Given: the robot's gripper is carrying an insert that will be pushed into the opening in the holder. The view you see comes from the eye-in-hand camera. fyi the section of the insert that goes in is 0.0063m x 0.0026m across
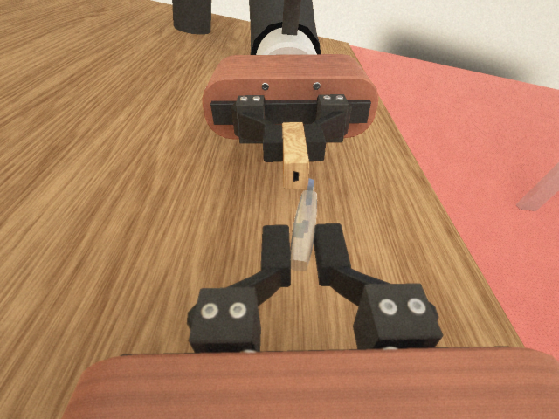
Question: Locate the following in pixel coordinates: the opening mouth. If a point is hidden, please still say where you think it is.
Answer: (296, 176)
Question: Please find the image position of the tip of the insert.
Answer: (311, 183)
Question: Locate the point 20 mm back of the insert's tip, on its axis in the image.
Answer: (306, 213)
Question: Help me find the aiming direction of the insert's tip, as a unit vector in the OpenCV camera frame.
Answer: [0.18, -0.74, 0.65]
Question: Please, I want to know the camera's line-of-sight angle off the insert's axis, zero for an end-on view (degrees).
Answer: 43.3°
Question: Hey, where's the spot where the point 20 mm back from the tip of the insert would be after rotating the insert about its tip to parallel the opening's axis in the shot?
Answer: (315, 210)
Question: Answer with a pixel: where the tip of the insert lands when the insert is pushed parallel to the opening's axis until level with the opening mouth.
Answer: (310, 176)
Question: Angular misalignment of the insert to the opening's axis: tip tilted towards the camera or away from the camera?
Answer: Towards
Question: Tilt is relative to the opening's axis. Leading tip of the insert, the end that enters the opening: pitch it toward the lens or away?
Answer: Away
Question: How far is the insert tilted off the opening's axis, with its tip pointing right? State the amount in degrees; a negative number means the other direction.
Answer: 11.7
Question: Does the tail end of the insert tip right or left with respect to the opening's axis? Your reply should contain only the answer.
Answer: Left
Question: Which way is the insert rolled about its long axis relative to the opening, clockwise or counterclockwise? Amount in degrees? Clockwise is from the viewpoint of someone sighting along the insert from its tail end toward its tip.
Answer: Counterclockwise, 1.2°
